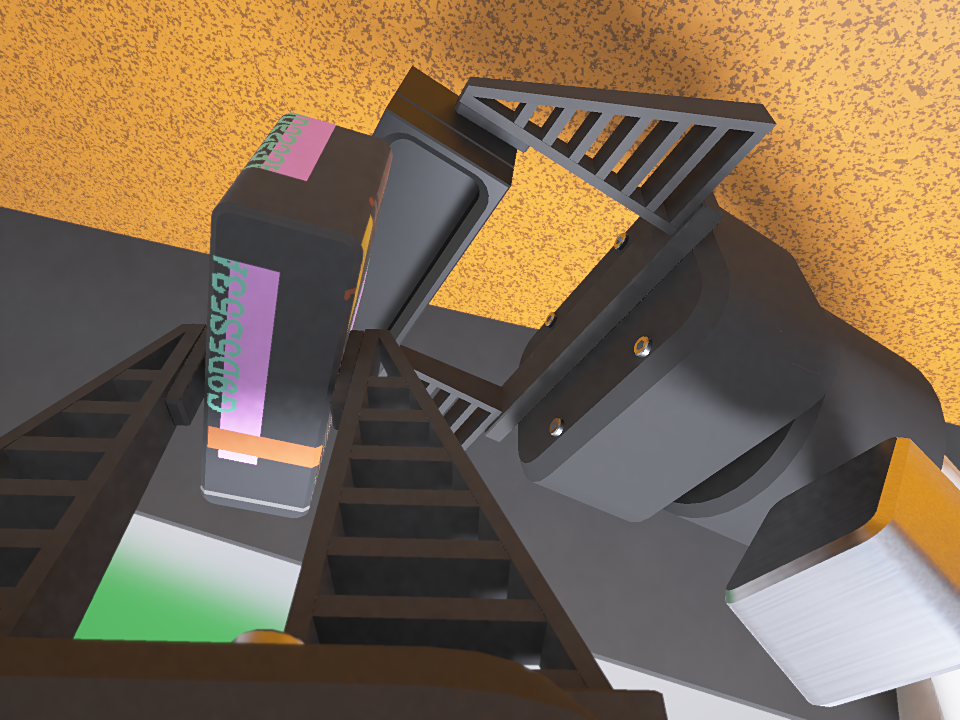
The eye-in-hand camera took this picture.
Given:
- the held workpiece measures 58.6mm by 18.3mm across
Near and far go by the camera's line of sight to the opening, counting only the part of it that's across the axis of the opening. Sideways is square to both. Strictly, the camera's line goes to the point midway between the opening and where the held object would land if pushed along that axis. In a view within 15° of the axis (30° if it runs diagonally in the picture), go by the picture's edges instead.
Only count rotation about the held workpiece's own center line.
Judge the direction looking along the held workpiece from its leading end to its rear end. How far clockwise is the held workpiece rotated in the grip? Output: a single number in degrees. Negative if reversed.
-15
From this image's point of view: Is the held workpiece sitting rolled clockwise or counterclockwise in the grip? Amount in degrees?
15° clockwise
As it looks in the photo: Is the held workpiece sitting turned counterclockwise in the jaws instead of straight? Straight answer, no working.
No
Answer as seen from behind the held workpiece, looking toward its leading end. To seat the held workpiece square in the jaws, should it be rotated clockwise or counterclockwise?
Counterclockwise
